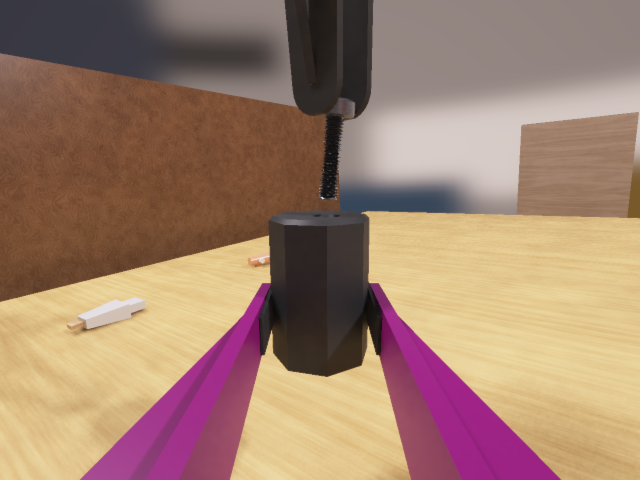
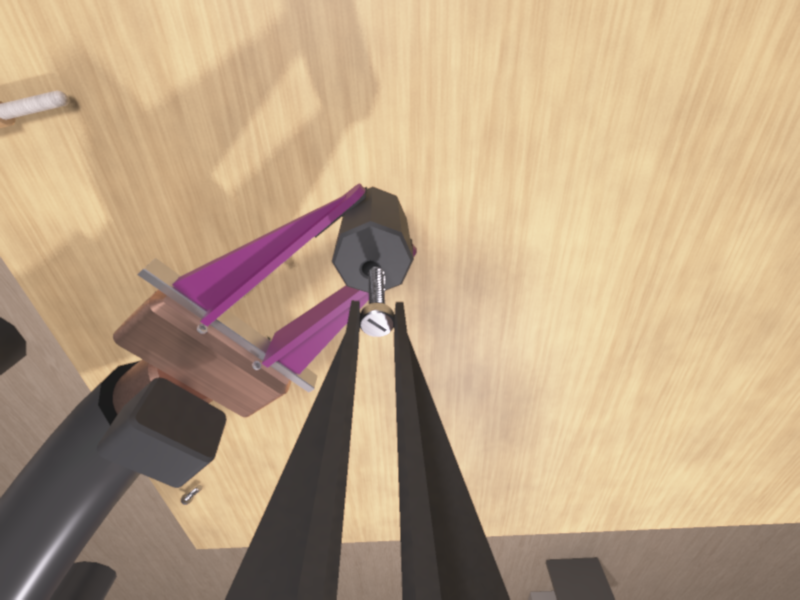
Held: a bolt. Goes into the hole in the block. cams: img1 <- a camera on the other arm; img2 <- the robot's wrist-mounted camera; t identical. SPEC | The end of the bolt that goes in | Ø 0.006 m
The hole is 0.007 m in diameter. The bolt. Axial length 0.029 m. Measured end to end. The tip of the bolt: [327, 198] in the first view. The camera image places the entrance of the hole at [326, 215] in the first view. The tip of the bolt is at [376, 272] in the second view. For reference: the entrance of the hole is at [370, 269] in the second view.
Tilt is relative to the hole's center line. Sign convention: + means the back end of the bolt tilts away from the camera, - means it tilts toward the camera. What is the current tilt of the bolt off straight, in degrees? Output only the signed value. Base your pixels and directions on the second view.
+6
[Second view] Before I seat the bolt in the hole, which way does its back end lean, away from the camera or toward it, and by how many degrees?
Away from the camera, by 6 degrees.
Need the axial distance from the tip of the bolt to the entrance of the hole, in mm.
5 mm
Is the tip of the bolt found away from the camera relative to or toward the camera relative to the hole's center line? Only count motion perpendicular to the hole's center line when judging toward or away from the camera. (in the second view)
toward
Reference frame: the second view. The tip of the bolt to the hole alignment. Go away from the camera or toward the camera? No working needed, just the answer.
away
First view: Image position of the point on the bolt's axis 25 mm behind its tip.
[334, 115]
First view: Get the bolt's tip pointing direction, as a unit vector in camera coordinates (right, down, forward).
[-0.08, 0.97, 0.22]
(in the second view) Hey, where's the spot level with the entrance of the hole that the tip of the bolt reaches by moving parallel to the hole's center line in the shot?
[376, 266]
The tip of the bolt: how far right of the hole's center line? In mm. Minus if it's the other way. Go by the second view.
+2
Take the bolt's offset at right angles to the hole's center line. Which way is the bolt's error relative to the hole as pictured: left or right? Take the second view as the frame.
Right
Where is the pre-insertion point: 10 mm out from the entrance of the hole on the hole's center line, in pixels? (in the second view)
[369, 282]
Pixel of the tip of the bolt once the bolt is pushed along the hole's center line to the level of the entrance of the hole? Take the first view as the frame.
[327, 214]
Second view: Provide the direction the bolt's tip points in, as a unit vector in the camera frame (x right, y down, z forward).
[-0.08, -0.62, 0.78]
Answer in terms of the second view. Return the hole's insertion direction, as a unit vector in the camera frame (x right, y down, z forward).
[-0.07, -0.54, 0.84]
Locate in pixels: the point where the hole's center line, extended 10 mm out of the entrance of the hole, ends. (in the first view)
[326, 182]
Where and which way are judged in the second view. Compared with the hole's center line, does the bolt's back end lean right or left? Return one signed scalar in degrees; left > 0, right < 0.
-1
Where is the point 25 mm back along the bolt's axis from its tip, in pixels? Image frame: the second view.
[377, 316]
